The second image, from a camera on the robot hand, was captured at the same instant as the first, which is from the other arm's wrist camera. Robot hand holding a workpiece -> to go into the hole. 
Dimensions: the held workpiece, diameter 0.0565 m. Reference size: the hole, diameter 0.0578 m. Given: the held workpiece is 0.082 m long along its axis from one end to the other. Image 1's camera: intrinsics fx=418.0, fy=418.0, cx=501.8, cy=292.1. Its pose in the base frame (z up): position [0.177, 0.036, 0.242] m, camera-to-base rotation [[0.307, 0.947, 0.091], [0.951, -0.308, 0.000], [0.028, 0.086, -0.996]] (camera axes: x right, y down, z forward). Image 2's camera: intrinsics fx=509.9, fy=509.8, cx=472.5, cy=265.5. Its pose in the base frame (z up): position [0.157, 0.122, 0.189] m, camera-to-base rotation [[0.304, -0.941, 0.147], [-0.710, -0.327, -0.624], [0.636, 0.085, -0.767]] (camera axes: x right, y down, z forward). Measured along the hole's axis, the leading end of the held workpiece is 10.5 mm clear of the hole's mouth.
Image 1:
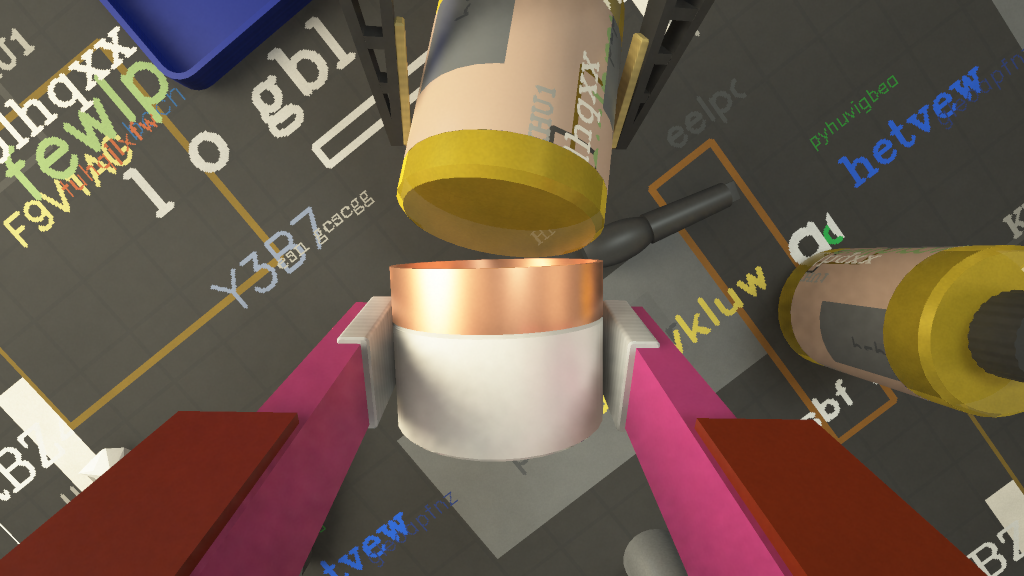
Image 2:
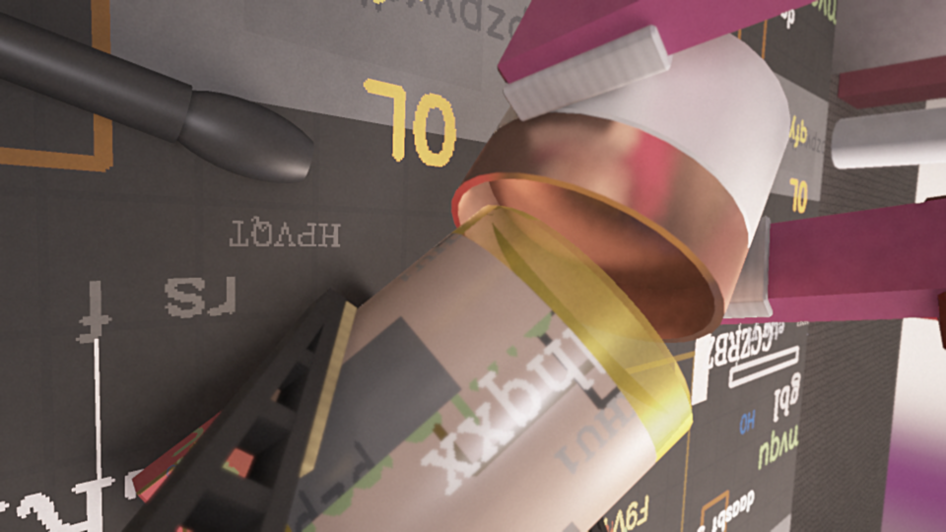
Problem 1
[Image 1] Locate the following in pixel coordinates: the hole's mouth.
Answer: [496, 262]
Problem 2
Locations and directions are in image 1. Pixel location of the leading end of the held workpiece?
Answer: [498, 225]
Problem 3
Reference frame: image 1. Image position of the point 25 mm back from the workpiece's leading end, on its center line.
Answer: [511, 145]
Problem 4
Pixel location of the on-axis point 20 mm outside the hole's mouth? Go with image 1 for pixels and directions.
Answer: [494, 193]
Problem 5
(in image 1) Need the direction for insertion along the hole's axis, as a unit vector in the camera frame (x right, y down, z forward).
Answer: [0.03, 0.99, 0.11]
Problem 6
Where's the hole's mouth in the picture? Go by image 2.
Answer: [574, 269]
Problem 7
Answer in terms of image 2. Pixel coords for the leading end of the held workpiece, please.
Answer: [579, 311]
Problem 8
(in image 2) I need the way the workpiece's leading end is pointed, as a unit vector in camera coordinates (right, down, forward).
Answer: [0.76, -0.63, 0.17]
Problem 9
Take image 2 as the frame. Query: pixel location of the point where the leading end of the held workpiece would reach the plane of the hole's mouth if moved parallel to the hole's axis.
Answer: [599, 269]
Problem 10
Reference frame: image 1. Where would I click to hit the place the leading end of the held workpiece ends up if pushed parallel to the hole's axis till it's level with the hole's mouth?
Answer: [499, 263]
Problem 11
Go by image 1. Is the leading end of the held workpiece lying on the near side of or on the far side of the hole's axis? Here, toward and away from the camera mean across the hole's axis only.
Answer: near side
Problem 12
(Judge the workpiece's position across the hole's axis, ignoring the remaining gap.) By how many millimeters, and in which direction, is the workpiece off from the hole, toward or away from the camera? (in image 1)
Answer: 7.0 mm toward the camera
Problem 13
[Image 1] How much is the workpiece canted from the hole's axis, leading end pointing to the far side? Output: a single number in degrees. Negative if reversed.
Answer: -19
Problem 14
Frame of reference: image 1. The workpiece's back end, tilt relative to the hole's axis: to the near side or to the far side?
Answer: far side
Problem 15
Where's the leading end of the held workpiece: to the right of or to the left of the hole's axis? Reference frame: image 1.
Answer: right
